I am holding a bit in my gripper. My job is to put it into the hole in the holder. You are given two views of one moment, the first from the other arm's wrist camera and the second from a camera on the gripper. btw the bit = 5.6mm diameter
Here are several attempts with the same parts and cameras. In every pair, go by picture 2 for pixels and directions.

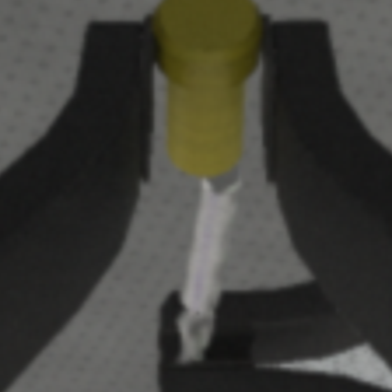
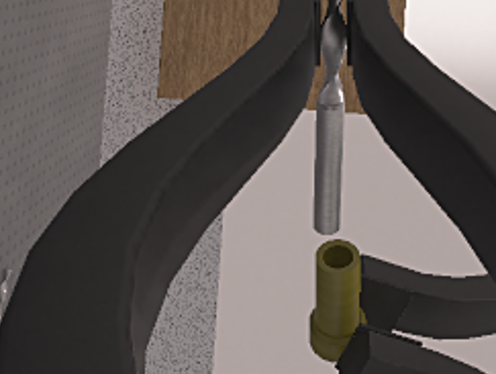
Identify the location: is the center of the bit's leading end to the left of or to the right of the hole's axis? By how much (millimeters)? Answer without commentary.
left, 2.4 mm

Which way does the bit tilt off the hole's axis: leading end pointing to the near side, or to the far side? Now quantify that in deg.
near side, 5 degrees

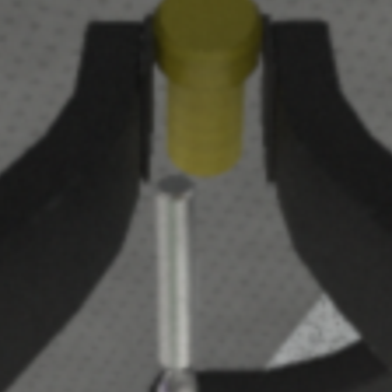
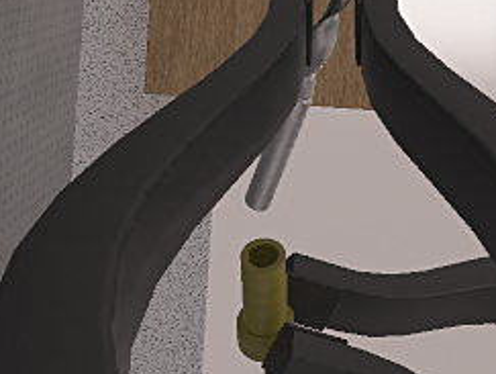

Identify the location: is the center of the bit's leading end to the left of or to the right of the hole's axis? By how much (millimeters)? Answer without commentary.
left, 1.0 mm

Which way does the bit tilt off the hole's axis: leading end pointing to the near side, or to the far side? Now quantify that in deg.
far side, 2 degrees

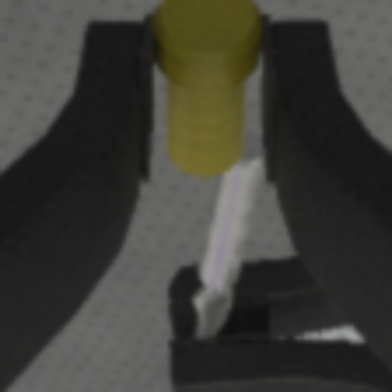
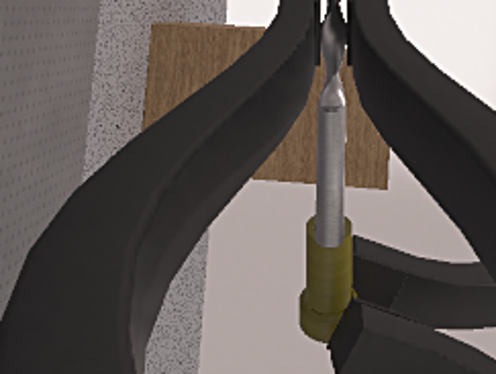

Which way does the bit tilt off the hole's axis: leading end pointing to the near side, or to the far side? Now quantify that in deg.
near side, 6 degrees

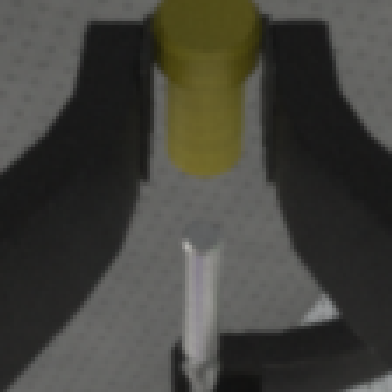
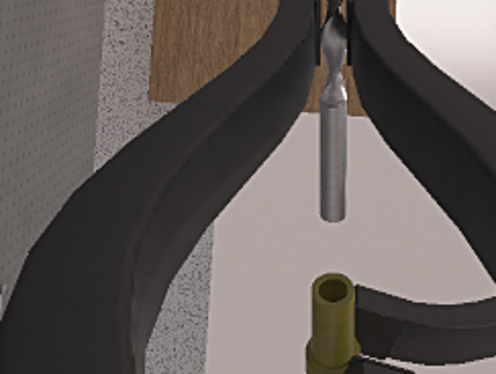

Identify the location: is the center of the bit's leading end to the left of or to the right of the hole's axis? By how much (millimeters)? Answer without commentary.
0.0 mm

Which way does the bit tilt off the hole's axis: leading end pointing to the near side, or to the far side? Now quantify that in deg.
0 degrees

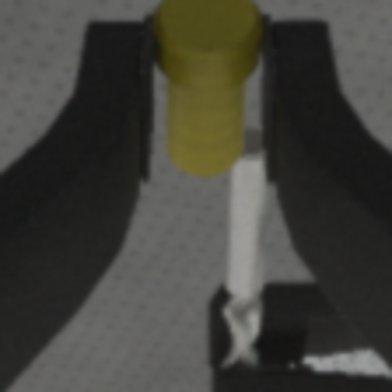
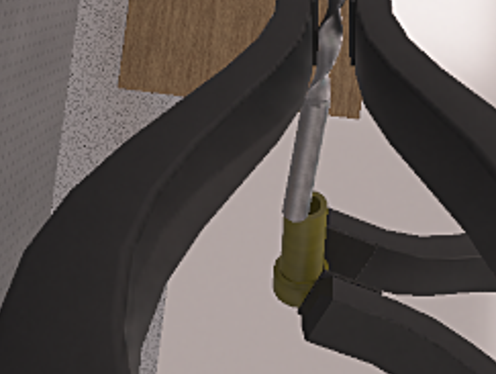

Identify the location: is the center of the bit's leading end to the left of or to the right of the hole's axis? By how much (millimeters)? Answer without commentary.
left, 2.2 mm

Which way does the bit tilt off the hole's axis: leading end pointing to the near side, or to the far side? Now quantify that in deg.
0 degrees
